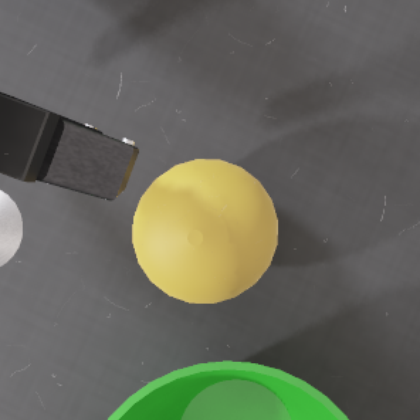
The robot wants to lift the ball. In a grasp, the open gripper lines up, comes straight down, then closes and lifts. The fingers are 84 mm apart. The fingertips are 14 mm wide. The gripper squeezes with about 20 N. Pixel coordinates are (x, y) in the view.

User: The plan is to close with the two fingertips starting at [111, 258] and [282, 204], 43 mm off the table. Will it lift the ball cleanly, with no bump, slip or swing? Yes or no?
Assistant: Yes
